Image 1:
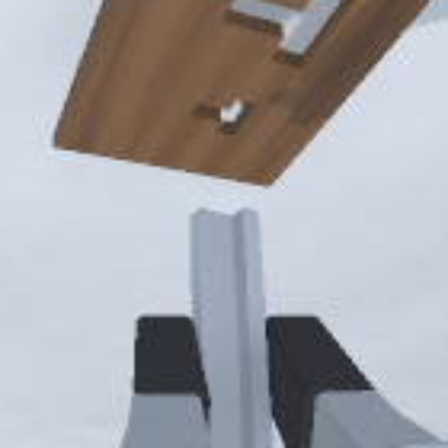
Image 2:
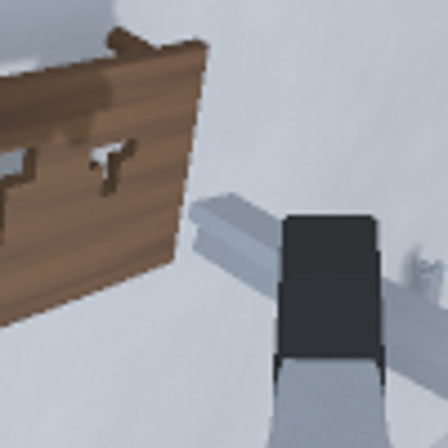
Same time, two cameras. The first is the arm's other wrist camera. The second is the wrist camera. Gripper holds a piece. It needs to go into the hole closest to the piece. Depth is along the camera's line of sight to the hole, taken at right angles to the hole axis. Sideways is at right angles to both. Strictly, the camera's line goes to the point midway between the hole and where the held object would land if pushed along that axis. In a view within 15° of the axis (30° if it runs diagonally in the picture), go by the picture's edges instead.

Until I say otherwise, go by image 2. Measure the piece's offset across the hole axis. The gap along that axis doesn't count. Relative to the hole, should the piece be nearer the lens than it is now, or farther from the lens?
Nearer
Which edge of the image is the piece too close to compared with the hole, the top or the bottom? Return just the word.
top
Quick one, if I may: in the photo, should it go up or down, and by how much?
Down, 1 mm
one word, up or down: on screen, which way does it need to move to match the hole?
down
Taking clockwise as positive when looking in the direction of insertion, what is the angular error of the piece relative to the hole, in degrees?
8°
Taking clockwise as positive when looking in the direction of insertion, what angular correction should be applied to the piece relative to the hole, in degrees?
-8°
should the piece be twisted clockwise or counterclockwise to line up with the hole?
counterclockwise
